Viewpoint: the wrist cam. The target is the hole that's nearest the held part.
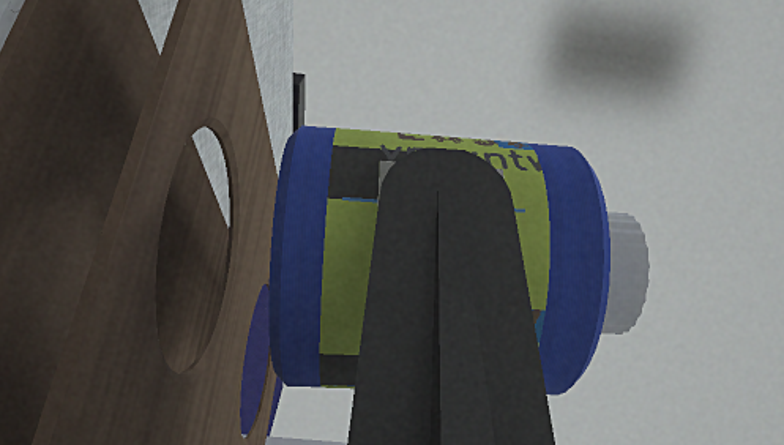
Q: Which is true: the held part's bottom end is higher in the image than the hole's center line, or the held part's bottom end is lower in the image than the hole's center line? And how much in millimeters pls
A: 0.8 mm higher

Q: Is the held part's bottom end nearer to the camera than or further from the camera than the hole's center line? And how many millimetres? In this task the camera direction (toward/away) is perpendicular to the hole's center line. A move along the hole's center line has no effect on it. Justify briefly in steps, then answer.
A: Leading end at (287, 254), hole at (206, 250)
Gap along the axis ≈ 19.0 mm
Pushed straight in, it lands at (186, 244)
Its miss has a component of 19.7 px nearer to the camera
Scale that way ≈ 1.5 px/mm
Offset = 19.7 / 1.5 = 13.1 mm
=> 13.1 mm nearer

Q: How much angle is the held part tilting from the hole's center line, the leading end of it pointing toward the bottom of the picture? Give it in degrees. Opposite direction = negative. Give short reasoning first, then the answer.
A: Leading end at (287, 254)
50 mm back along its center line: (538, 268)
If it were straight, that would be at (540, 280)
The difference has a component of 11.2 px toward the top of the picture
At about 5.0 px/mm, that's 11.2 / 5.0 = 2.2 mm
Its back end leans asin(2.2 / 50) = 3° that way, so its leading end points toward the bottom of the picture
=> 3

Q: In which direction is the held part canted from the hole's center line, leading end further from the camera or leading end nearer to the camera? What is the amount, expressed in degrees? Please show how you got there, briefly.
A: If it were straight, the held part would be seen about 81° from end-on
It's seen about 84° from end-on
Its back end leans 84 - 81 = 3° further from the camera, so its leading end points nearer to the camera
=> 3° nearer

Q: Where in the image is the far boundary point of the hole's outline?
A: (235, 253)

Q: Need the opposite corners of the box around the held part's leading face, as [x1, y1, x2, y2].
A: [268, 135, 299, 373]

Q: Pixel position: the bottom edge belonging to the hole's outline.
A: (192, 372)

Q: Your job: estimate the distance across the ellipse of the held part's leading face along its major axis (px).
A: 238

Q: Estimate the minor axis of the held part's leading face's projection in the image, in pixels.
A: 28

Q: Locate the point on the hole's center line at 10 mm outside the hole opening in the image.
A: (253, 255)
